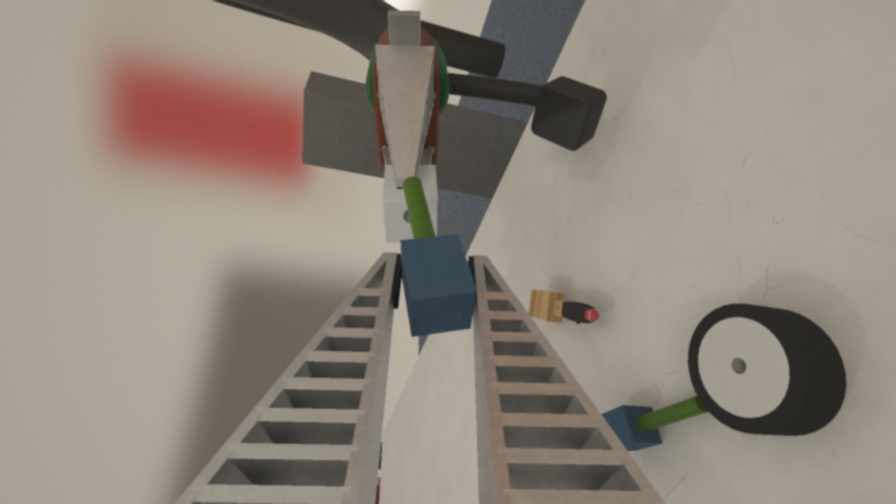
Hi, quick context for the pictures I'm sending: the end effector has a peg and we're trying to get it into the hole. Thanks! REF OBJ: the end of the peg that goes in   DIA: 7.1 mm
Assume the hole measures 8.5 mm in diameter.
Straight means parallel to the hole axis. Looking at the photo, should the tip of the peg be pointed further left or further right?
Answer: It should be pointed further right.

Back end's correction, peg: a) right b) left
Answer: b

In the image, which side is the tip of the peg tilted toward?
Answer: Left

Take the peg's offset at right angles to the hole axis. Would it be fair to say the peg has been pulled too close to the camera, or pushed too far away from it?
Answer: pulled

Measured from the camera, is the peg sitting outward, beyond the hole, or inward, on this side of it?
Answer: Inward

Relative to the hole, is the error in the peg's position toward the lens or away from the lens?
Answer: Toward the lens
